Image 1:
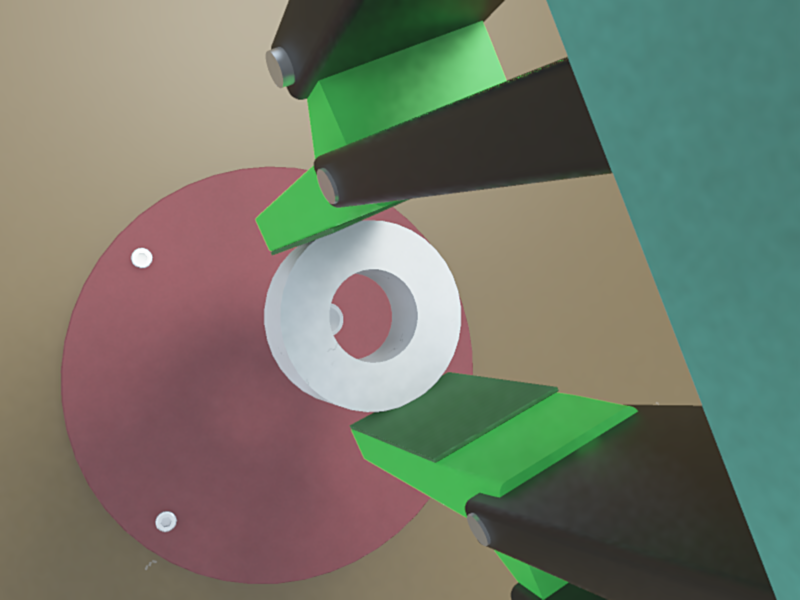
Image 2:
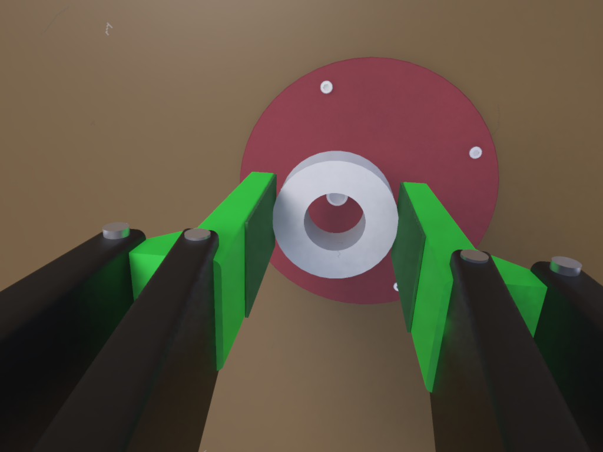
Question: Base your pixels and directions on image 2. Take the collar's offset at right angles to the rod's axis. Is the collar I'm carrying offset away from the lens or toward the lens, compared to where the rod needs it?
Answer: It's offset toward the lens.
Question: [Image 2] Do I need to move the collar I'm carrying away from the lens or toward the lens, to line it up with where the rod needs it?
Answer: I need to move it away from the lens.
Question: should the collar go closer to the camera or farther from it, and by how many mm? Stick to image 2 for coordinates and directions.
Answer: farther from the camera, 1 mm
